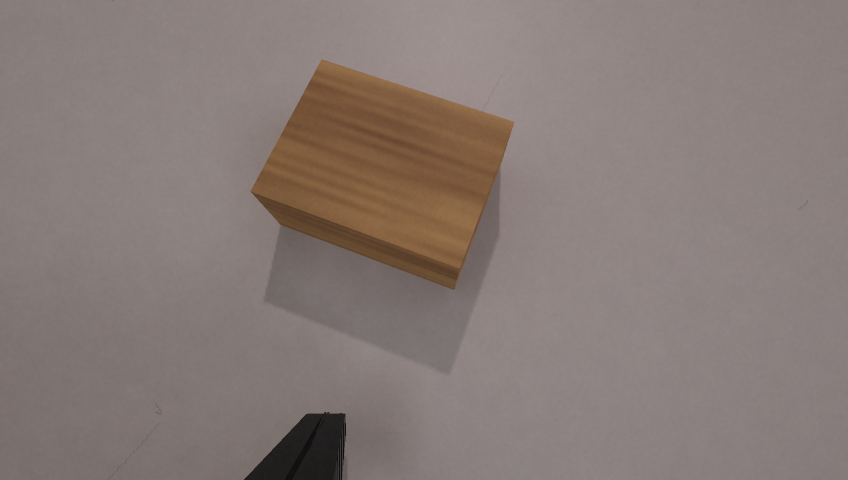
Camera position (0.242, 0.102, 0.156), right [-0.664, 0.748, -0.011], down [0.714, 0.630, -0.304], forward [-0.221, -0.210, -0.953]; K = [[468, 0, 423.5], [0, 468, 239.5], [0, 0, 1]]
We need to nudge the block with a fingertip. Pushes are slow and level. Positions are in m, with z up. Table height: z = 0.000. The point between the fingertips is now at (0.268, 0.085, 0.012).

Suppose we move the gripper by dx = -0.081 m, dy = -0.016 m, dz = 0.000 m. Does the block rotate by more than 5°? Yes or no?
Yes
